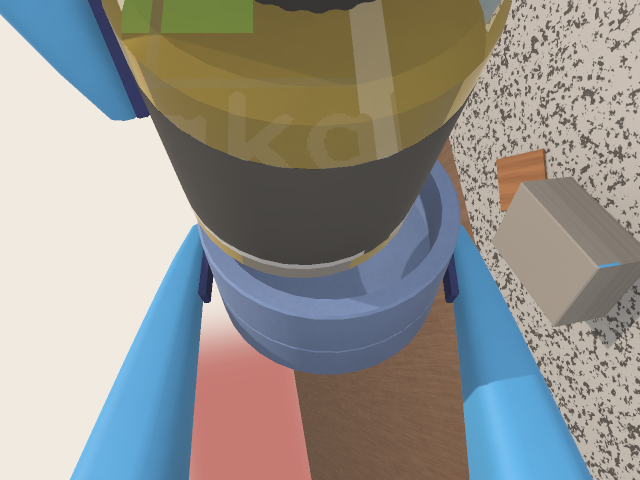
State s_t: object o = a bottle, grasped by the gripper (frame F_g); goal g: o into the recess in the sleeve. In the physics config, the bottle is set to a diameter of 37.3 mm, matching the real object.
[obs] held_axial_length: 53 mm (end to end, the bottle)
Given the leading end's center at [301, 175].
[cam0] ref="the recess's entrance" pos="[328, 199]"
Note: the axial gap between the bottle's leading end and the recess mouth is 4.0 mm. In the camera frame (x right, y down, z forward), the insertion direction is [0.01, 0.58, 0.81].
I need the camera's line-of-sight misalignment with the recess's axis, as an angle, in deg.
40°

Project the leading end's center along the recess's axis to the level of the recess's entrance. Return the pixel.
[302, 191]

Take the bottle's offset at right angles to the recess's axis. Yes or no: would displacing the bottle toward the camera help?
Yes

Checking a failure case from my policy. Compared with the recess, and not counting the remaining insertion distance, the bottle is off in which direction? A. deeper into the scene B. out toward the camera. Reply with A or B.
A

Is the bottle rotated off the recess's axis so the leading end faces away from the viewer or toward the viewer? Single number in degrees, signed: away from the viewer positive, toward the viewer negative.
13

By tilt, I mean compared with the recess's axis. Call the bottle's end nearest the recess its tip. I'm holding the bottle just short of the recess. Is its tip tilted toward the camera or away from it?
Away from the camera.

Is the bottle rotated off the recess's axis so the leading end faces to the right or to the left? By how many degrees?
left, 3°

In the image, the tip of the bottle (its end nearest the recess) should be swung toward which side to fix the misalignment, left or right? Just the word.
right
